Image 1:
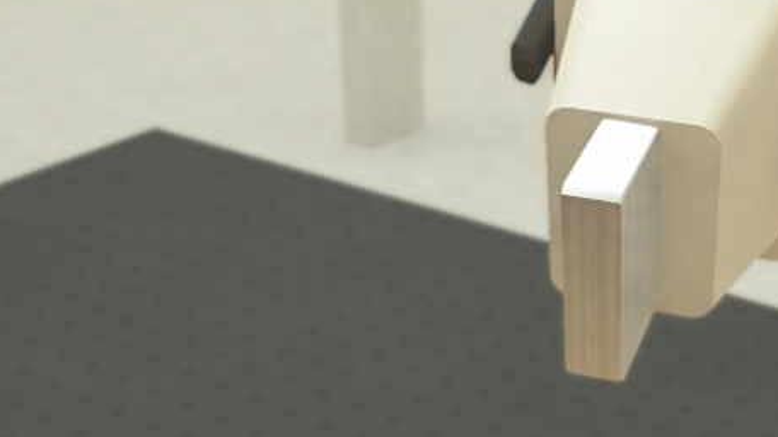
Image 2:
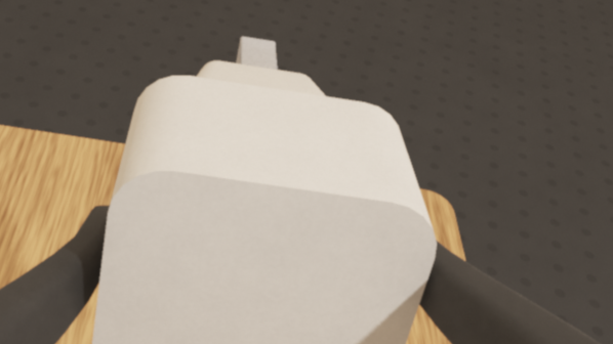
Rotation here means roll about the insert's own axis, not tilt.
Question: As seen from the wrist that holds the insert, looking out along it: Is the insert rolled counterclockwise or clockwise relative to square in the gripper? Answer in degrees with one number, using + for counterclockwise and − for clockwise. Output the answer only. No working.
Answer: -10.3

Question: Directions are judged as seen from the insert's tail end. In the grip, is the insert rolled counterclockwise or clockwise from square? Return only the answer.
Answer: clockwise

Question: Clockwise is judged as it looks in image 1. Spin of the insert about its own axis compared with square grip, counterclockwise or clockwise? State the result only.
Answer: counterclockwise
